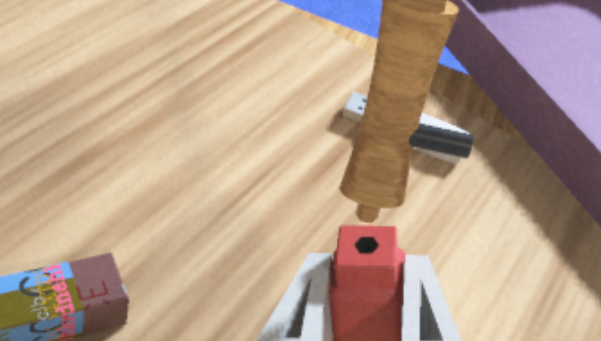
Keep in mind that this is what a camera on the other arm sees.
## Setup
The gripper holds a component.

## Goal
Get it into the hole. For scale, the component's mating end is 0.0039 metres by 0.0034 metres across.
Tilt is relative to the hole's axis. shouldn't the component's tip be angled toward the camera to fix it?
no

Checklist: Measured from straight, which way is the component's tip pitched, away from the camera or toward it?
The tip is pitched 8.3° toward the camera.

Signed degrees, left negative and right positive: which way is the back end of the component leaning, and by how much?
+13.0°

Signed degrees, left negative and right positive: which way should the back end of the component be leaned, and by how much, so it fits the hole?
-13.0°

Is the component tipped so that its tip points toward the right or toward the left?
Its tip points toward the left.
